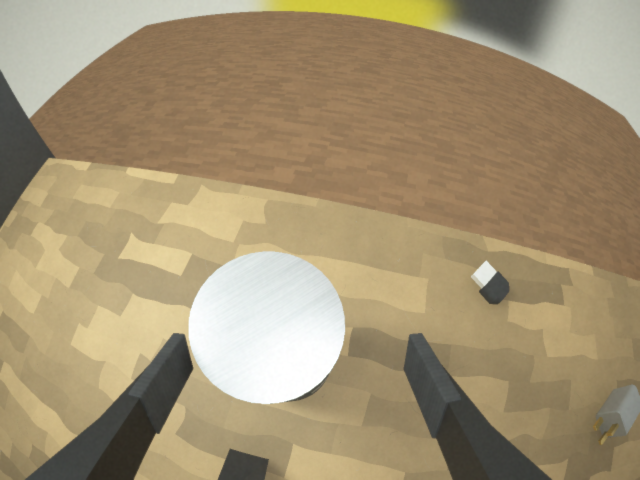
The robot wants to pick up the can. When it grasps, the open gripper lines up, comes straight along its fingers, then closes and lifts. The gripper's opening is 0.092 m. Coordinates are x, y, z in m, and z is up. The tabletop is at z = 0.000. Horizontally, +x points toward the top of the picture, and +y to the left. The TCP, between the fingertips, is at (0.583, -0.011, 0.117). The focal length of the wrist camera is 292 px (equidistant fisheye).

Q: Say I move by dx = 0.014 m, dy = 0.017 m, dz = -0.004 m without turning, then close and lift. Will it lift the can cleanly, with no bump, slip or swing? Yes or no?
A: Yes

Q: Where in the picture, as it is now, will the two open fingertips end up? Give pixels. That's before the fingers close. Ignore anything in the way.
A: (165, 320) and (363, 324)

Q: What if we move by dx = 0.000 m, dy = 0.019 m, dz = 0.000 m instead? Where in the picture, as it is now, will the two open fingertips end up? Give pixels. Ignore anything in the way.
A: (154, 346) and (362, 354)

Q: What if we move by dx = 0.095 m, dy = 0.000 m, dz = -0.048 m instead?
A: (239, 227) and (370, 226)
